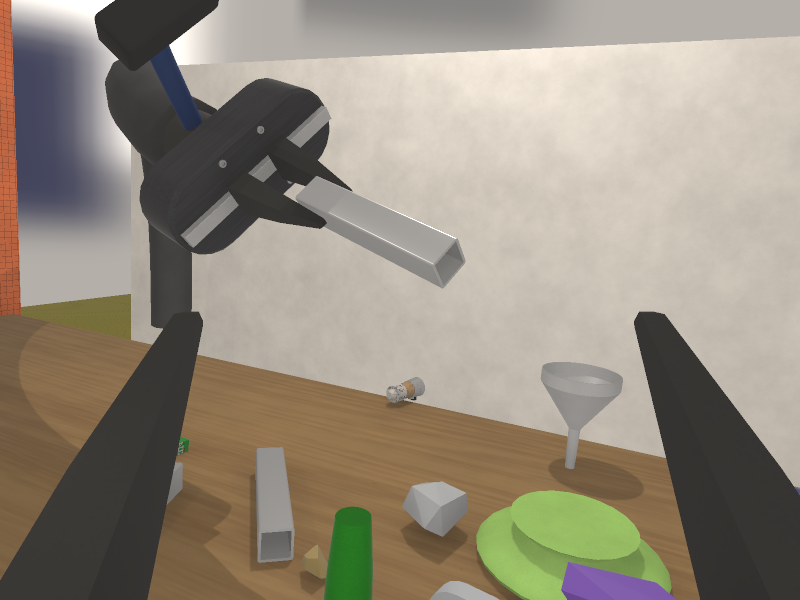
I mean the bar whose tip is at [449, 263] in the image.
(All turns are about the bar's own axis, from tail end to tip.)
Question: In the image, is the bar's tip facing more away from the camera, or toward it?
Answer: toward
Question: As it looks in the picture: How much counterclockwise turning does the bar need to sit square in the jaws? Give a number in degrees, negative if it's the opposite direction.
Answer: -1
